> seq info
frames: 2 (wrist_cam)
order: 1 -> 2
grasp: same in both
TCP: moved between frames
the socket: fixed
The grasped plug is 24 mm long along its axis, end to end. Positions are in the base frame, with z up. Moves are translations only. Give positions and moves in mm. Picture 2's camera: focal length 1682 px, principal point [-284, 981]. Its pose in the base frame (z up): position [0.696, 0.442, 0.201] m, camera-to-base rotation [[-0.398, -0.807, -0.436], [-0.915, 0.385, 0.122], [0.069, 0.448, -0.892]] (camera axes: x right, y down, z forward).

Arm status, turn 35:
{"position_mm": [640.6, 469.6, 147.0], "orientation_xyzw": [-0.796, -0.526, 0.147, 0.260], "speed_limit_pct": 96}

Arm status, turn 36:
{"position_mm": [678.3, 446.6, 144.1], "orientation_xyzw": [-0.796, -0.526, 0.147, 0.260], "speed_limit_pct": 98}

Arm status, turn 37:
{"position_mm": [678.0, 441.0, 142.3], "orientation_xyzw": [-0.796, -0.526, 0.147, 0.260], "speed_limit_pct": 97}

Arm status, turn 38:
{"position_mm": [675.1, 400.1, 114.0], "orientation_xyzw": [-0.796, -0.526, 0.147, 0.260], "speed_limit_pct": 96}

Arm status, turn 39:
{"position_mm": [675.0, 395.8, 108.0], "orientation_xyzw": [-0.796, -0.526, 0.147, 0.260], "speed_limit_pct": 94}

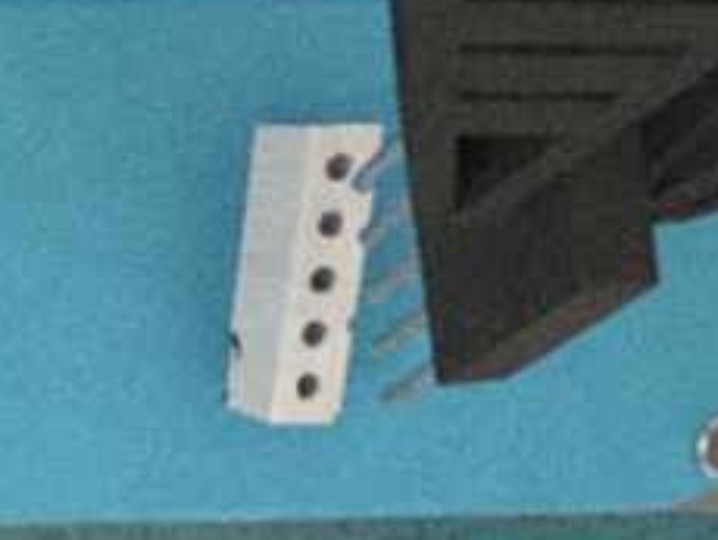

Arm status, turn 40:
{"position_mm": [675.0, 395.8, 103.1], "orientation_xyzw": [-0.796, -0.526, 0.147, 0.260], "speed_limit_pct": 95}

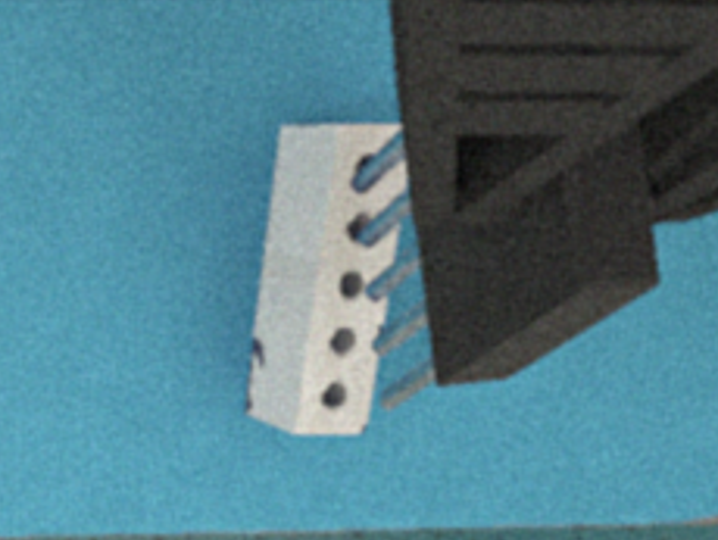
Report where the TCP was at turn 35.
[640.6, 469.6, 147.0]
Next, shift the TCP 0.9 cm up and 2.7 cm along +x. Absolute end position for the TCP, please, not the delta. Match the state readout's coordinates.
[702.0, 395.8, 112.1]
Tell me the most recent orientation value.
[-0.796, -0.526, 0.147, 0.260]
